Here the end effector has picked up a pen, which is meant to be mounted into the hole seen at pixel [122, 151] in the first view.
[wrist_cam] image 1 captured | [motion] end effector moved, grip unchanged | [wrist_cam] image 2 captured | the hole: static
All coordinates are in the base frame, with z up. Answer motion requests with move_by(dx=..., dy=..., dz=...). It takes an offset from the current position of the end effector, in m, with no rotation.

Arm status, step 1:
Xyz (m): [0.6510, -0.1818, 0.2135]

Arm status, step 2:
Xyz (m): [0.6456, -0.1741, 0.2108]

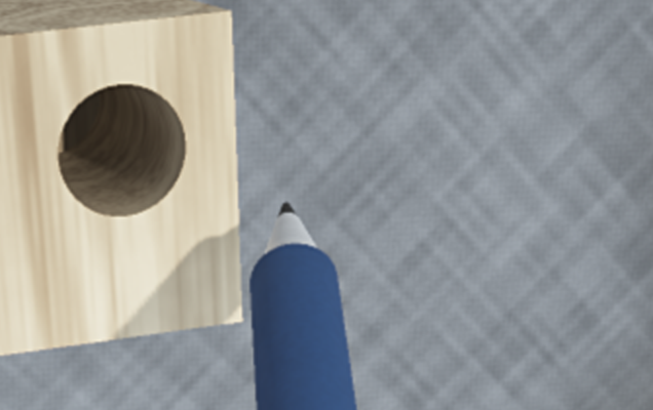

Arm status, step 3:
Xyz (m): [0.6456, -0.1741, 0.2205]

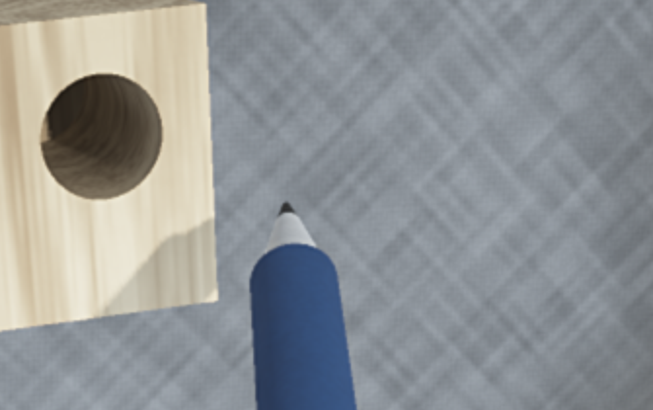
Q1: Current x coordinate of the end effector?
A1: 0.6456 m
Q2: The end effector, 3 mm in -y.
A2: move_by(dx=0.0000, dy=-0.0030, dz=0.0000)
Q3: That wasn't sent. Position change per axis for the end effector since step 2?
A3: [0.0000, 0.0000, 0.0097]
